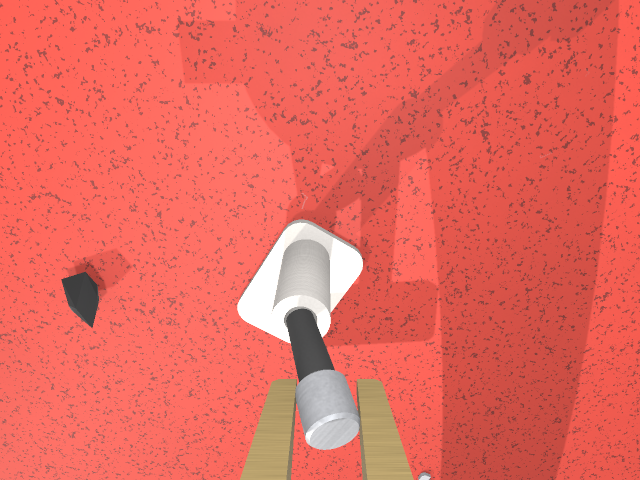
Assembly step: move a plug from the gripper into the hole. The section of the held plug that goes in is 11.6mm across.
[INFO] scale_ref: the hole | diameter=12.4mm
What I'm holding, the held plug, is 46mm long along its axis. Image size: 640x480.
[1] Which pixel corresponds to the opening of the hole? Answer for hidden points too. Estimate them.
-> [300, 320]

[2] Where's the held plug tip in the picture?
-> [299, 318]

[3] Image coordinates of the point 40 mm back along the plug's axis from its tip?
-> [329, 416]

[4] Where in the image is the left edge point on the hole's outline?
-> [283, 319]

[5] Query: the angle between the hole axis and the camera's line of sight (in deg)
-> 35°

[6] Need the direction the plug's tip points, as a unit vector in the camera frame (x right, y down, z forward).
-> [-0.26, -0.56, 0.79]

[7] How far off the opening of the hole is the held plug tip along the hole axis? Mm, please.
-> 3 mm

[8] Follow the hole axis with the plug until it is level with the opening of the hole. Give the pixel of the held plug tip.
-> [300, 313]

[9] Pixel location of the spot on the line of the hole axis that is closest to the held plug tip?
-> [300, 325]

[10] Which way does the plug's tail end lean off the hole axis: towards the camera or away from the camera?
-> Away

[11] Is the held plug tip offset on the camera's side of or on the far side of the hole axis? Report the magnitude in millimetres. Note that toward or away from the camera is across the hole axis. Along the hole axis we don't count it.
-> Camera's side, 3 mm

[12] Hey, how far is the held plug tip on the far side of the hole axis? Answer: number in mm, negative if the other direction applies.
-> -3

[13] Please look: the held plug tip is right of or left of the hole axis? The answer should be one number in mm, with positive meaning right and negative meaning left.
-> 0

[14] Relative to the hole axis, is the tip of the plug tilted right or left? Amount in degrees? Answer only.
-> Left, 16°

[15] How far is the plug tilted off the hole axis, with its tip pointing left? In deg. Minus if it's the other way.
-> +16

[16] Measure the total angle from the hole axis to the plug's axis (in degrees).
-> 18°
